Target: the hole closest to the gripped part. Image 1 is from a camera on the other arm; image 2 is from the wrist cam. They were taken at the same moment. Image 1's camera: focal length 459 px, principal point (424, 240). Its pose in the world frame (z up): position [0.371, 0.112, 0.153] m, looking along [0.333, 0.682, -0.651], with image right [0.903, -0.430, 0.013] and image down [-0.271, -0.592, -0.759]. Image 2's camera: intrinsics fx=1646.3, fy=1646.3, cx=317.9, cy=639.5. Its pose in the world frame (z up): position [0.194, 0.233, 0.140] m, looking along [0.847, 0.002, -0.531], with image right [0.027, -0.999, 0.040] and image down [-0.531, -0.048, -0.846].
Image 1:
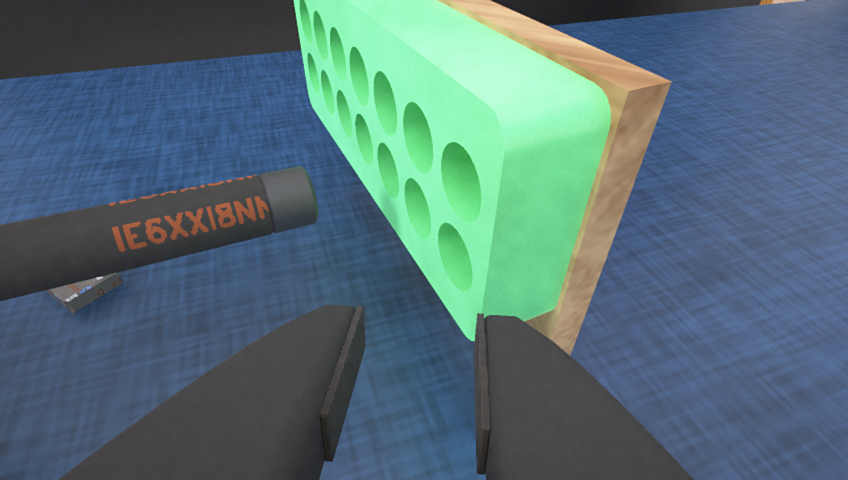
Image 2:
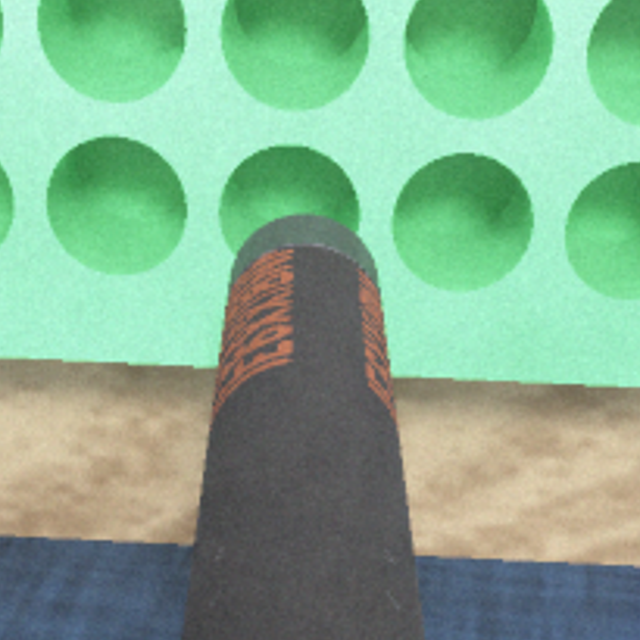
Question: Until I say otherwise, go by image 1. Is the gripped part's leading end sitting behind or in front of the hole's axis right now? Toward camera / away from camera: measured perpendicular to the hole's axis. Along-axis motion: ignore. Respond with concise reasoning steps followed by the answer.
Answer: Image 1: leading end at (309, 194), hole at (387, 170)
Image 2: leading end at (304, 286), hole at (289, 215)
Let g be the gap along the axis, d the offset away from image 1's camera, and s the offset downward in image 1
s ≈ 1.6 mm
In image 1 it looks 26.0 mm out along the axis: 0.95 g + 0.3 d = 26.0
In image 2 it looks 3.0 mm across the axis (right is positive): -0.77 d + 0.64 s = 3.0
Solving: g = 28.2 mm, d = -2.6 mm
Final answer: in front
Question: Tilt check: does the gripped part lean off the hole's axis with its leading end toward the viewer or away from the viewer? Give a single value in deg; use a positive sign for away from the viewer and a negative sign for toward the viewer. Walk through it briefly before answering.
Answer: If it were straight, the gripped part would be seen about 82° from end-on
It's seen about 80° from end-on
Its tail end leans 82 - 80 = 2° toward the viewer, so its leading end points away from the viewer
Final answer: +2
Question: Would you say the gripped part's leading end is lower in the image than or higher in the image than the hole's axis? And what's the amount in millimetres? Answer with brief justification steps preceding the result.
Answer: Leading end at (309, 194), hole at (387, 170)
Gap along the axis ≈ 28.0 mm
Pushed straight in, it lands at (391, 175)
Its miss has a component of 4.8 px toward the bottom of the picture
Scale that way ≈ 2.96 px/mm
Offset = 4.8 / 2.96 = 1.6 mm
Final answer: 1.6 mm lower
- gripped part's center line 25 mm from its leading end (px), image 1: (227, 212)
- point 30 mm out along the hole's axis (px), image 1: (301, 191)
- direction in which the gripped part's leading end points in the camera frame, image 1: [0.89, -0.26, 0.38]
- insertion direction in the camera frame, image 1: [0.90, -0.27, 0.33]
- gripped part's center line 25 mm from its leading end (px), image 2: (304, 355)
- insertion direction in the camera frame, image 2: [0.03, -0.53, 0.85]
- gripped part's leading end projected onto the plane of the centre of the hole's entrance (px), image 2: (311, 216)
